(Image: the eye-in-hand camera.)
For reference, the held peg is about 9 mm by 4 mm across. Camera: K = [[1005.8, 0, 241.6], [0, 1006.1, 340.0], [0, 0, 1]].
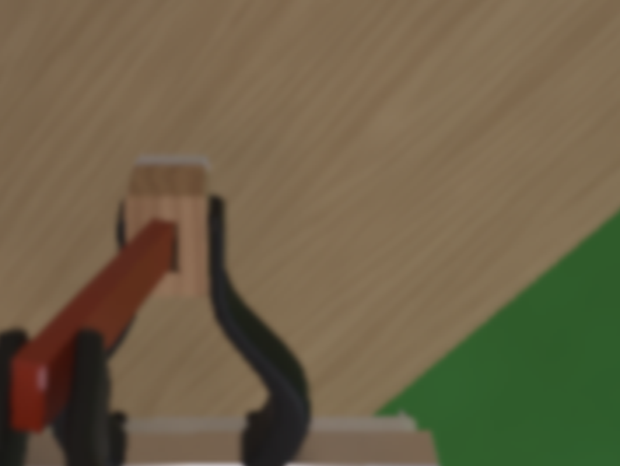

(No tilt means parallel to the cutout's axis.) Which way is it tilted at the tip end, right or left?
right
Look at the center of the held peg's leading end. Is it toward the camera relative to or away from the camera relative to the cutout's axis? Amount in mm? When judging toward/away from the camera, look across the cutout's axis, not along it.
toward, 1.5 mm
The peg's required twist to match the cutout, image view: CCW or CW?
CCW
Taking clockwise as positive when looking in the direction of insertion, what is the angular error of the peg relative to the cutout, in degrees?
7°
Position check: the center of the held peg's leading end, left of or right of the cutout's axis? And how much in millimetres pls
left, 0.9 mm
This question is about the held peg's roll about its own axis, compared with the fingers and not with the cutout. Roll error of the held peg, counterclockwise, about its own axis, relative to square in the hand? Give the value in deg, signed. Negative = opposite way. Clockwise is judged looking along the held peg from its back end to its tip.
-8
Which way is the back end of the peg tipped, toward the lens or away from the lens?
Toward the lens
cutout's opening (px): (166, 248)
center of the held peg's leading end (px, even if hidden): (161, 243)
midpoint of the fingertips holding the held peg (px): (57, 349)
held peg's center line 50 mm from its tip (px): (69, 348)
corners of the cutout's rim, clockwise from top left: (152, 222), (178, 222), (179, 273), (154, 273)
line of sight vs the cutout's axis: 21°
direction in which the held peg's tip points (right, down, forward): [0.16, -0.36, 0.92]
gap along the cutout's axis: 2.0 mm
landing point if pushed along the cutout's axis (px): (162, 239)
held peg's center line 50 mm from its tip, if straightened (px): (137, 380)
